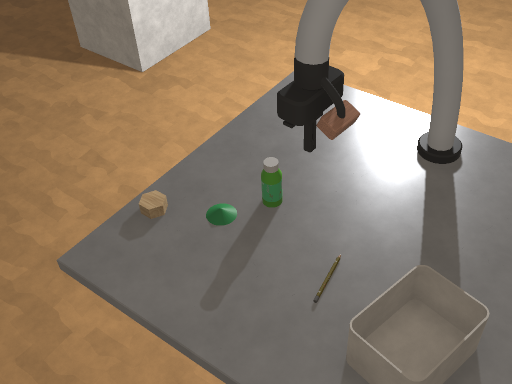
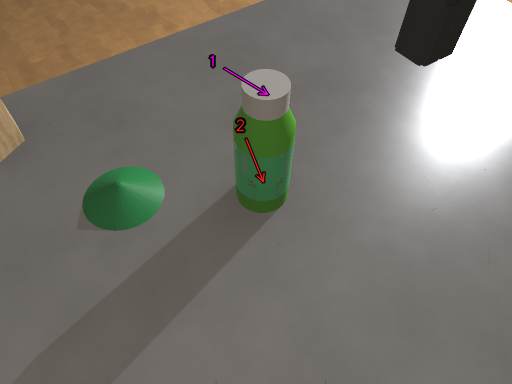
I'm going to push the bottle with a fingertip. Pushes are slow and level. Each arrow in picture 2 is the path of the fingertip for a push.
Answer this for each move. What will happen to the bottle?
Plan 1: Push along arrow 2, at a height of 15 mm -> It slides along, and stays upright.
